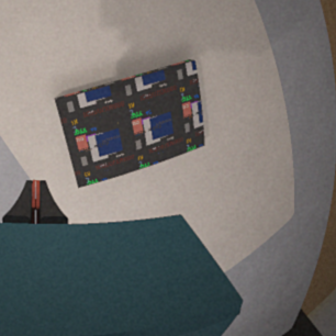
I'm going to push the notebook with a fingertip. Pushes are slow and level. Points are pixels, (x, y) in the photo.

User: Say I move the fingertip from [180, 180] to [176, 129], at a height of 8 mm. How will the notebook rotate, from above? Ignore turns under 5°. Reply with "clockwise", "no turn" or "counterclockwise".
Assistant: counterclockwise
